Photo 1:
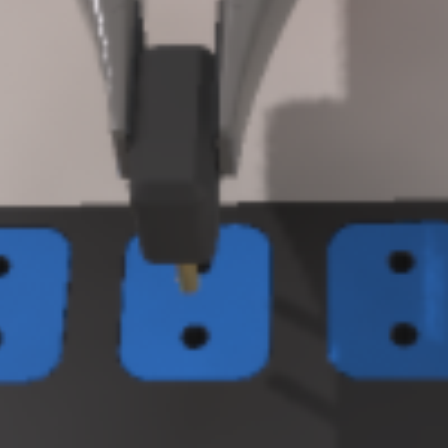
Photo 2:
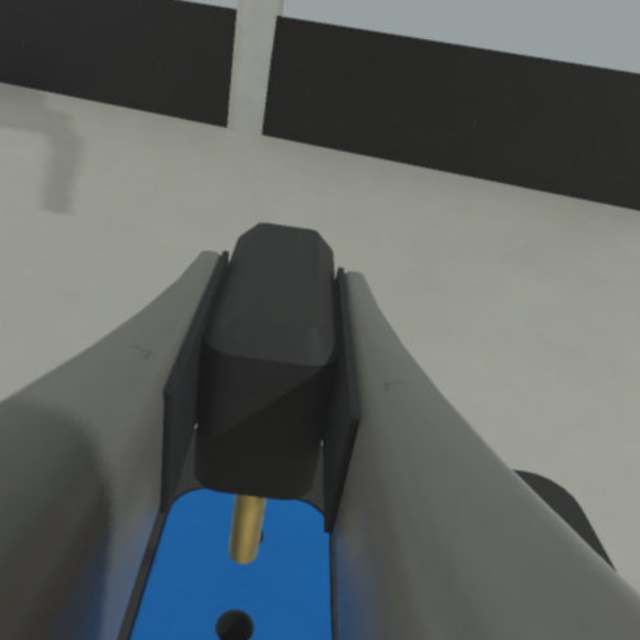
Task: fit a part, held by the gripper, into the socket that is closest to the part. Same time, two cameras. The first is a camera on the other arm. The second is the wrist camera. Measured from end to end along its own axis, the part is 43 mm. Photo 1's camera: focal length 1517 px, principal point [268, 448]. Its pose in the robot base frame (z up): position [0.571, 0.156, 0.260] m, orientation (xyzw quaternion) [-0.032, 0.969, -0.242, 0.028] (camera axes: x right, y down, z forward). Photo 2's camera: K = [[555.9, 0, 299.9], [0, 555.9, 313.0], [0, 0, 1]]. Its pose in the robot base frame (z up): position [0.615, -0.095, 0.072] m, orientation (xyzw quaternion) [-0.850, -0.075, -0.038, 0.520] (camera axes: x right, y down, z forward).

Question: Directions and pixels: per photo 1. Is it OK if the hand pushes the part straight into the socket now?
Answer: Yes. It's lined up and straight, so guide it straight in.

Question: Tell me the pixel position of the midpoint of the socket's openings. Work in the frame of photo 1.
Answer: [196, 299]

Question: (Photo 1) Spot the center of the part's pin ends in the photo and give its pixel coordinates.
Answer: [191, 249]

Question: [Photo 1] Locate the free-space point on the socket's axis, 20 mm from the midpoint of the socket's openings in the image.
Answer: [188, 246]

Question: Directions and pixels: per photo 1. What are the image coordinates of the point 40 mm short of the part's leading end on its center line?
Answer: [173, 123]

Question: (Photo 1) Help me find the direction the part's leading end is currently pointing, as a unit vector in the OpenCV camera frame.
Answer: [0.04, 0.47, 0.88]

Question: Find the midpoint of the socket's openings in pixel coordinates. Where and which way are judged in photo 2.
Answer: [241, 577]

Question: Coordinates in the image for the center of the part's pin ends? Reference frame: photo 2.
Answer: [249, 505]

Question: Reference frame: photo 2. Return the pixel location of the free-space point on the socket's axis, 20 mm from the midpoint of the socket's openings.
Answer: [253, 496]

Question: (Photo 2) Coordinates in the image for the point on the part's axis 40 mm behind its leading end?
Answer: [280, 286]

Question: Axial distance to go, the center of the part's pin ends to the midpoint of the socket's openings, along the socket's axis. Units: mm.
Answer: 18 mm

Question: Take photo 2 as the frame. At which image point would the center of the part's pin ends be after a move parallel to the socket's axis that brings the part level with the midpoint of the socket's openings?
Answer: [239, 579]

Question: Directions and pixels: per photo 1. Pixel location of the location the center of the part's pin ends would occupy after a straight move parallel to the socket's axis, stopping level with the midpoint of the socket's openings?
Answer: [198, 298]
